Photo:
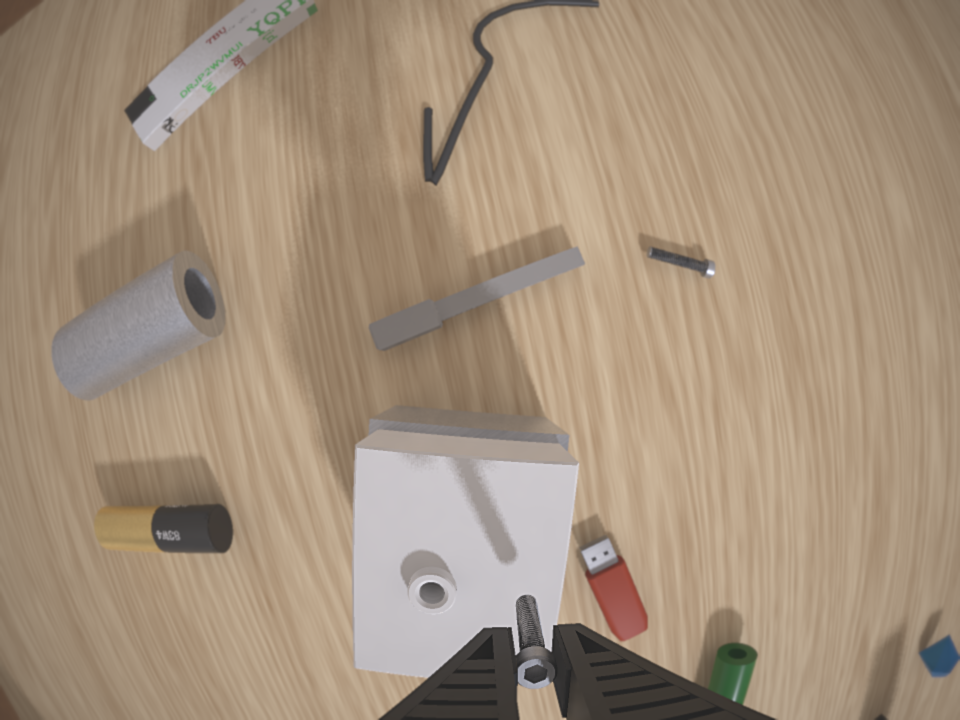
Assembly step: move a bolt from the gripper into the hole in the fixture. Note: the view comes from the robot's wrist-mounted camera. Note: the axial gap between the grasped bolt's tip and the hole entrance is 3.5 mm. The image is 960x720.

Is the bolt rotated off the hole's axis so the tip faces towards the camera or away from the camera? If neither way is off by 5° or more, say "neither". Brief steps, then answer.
Tip at (526, 603)
20 mm back along its center line: (532, 648)
If it were straight, that would be at (536, 651)
The difference has a component of 3.1 px towards the camera
At about 4.08 px/mm, that's 3.1 / 4.08 = 0.8 mm
Its rear end leans asin(0.8 / 20) = 2° that way, so its tip points away from the camera
=> neither
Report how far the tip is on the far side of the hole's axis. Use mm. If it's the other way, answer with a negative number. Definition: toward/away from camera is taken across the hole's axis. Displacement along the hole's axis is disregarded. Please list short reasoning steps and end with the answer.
Tip at (526, 603), hole at (431, 594)
Gap along the axis ≈ 3.5 mm
Pushed straight in, it lands at (524, 596)
Its miss has a component of 2.9 px away from the camera
Scale that way ≈ 3.62 px/mm
Offset = 2.9 / 3.62 = 0.8 mm
=> 0.8
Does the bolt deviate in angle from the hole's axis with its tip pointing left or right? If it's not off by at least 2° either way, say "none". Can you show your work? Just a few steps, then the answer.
Tip at (526, 603)
20 mm back along its center line: (532, 648)
If it were straight, that would be at (536, 651)
The difference has a component of 4.5 px left
At about 5.25 px/mm, that's 4.5 / 5.25 = 0.9 mm
Its rear end leans asin(0.9 / 20) = 3° that way, so its tip points right
=> Right
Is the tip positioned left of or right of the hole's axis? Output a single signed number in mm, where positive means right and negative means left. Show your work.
Tip at (526, 603), hole at (431, 594)
Gap along the axis ≈ 3.5 mm
Pushed straight in, it lands at (524, 596)
Its miss has a component of 93.5 px right
Scale that way ≈ 4.29 px/mm
Offset = 93.5 / 4.29 = 21.8 mm
=> 21.8
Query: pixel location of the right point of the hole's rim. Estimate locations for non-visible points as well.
(444, 594)
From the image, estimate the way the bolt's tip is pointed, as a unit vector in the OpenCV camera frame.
[0.03, 0.05, 1.00]
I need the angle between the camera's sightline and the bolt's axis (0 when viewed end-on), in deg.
27°
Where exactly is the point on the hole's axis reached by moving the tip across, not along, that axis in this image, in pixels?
(430, 601)
